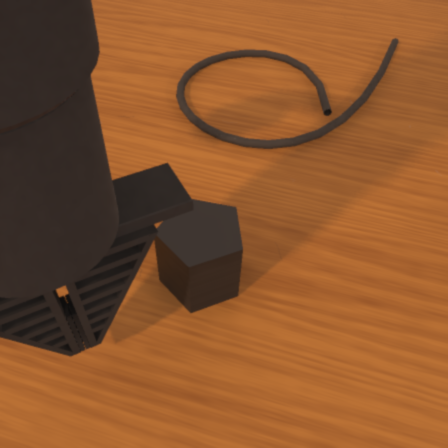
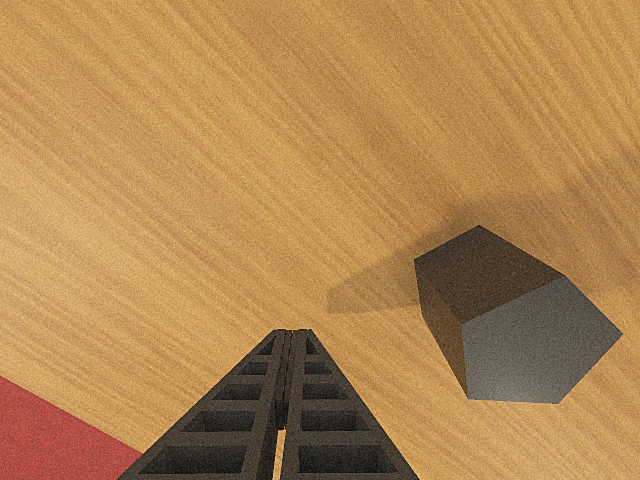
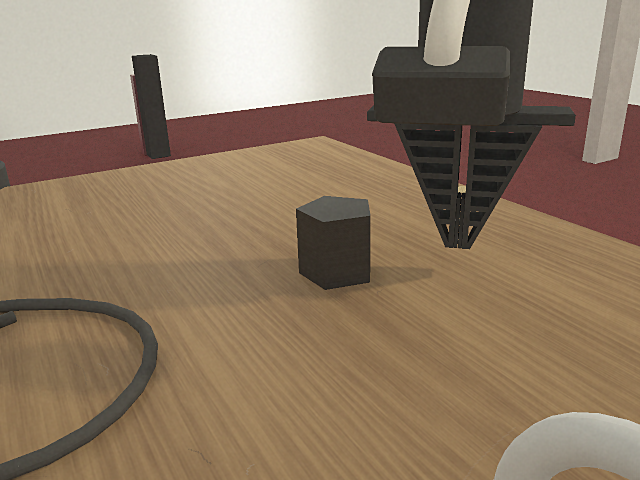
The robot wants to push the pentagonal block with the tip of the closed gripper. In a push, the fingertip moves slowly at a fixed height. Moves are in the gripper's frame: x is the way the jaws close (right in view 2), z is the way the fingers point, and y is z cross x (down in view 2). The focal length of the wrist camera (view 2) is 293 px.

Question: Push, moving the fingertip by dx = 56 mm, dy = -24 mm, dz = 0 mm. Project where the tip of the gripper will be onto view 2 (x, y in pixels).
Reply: [450, 285]

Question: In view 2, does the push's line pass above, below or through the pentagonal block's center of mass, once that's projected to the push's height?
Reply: Above it

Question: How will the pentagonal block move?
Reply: It slides, and turns clockwise by about 15° (seen from above).

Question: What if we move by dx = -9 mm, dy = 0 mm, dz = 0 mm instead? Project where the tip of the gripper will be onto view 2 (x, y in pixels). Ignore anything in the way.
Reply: [270, 341]
